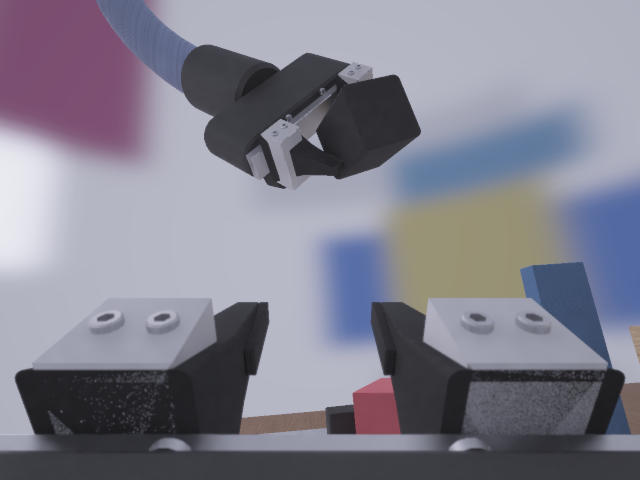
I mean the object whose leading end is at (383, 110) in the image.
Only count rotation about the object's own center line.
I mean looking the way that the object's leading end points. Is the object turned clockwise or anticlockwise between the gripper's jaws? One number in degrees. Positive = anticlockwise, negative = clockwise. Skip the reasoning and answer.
24

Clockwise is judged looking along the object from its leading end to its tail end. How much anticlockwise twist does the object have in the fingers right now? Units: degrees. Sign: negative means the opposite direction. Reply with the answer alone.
-24

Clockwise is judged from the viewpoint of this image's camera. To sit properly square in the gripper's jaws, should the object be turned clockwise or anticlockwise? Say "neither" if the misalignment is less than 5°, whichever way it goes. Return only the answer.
anticlockwise

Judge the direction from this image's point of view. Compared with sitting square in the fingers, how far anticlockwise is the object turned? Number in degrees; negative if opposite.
-24
